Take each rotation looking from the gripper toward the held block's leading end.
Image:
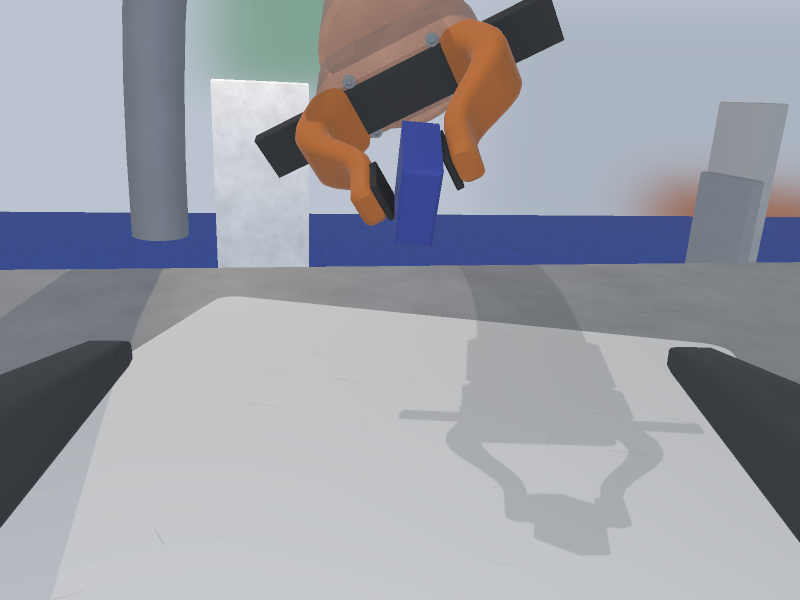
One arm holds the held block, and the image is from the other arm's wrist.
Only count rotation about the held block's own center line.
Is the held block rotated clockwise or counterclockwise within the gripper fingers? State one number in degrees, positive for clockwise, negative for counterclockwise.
-31.2

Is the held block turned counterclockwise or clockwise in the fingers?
Counterclockwise
